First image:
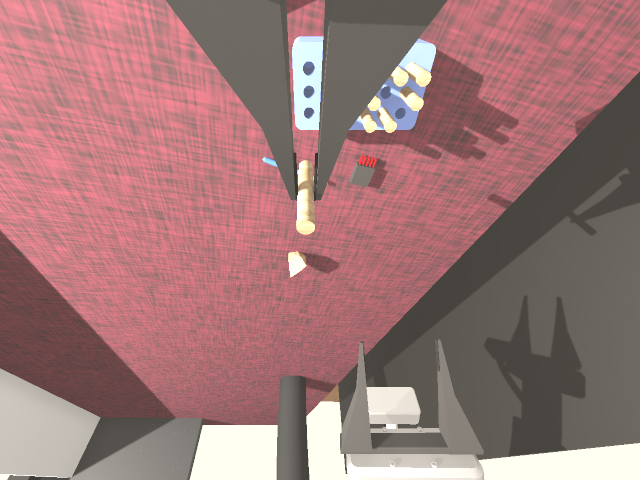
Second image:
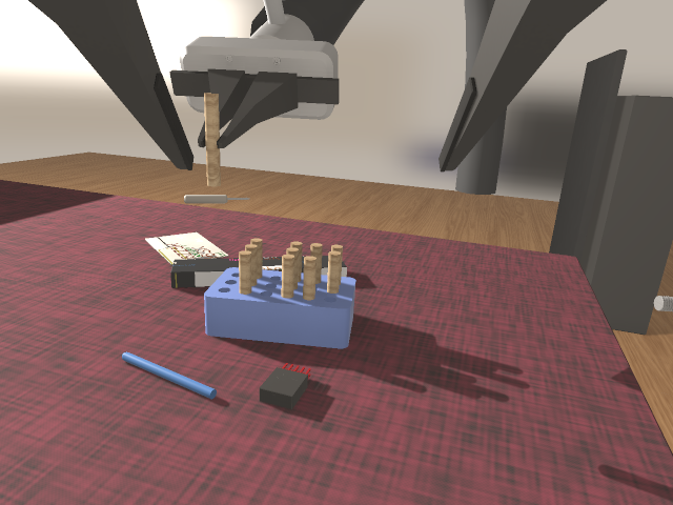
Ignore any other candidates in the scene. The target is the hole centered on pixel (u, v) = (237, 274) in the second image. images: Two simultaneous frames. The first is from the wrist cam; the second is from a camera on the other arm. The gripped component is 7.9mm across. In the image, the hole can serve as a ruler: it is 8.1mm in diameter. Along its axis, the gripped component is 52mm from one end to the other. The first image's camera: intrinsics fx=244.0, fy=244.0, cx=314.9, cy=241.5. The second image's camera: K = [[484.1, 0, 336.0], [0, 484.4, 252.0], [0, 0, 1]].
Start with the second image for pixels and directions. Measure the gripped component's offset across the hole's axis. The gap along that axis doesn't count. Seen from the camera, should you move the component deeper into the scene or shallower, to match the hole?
Deeper

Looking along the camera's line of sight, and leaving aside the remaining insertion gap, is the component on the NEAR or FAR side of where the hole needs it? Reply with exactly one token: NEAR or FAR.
NEAR

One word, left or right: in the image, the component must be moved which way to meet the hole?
right

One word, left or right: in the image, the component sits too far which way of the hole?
left

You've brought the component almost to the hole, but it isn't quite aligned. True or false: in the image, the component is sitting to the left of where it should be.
True
